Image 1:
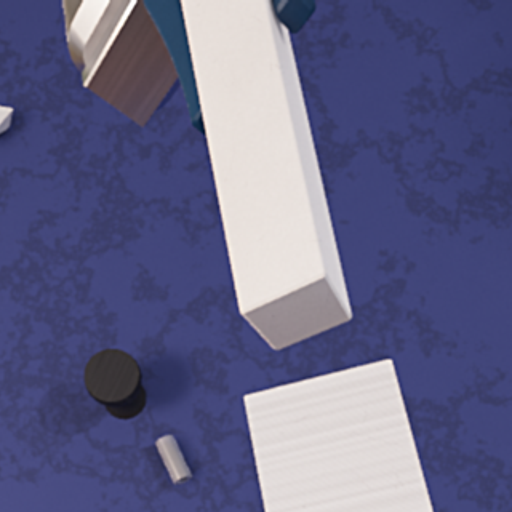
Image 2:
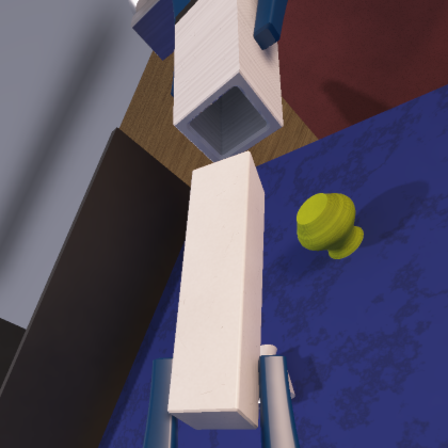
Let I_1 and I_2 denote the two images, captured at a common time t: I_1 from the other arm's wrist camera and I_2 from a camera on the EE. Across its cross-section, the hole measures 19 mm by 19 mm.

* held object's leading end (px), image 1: (298, 316)
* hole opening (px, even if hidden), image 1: (321, 414)
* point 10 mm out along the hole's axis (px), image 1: (311, 370)
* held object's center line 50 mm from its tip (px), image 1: (256, 112)
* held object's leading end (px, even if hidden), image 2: (229, 182)
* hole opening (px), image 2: (228, 126)
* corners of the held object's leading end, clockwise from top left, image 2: (193, 170), (248, 150), (263, 193), (213, 208)
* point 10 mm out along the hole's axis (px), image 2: (228, 150)
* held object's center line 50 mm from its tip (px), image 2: (220, 321)
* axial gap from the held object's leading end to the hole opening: 22.8 mm
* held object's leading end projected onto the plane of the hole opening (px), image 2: (227, 125)
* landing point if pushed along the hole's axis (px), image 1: (320, 413)
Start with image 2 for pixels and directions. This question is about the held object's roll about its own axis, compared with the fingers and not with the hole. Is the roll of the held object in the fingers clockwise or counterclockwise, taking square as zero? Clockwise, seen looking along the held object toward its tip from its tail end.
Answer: counterclockwise
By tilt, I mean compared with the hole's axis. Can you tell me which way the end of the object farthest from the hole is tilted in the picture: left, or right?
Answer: Left
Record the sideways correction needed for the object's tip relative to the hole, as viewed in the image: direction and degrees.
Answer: Left, 4°
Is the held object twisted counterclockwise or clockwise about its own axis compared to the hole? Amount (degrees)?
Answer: clockwise, 16°
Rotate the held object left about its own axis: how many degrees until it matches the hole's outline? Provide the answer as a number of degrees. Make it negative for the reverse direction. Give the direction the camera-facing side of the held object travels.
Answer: 16
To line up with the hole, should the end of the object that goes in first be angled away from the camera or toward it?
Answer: toward
